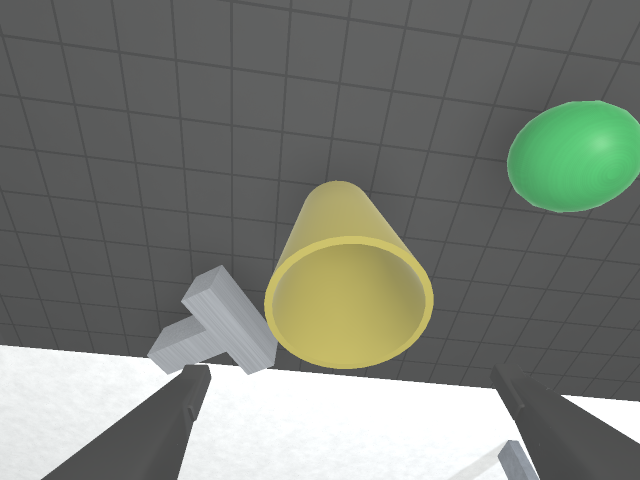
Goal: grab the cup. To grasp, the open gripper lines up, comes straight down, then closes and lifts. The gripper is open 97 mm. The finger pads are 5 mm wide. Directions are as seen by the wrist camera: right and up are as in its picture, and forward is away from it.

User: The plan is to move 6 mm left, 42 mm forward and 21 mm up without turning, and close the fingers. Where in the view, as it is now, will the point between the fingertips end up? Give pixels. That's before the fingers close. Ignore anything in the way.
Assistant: [329, 289]

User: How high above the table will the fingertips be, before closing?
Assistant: 97 mm

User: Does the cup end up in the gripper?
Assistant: Yes
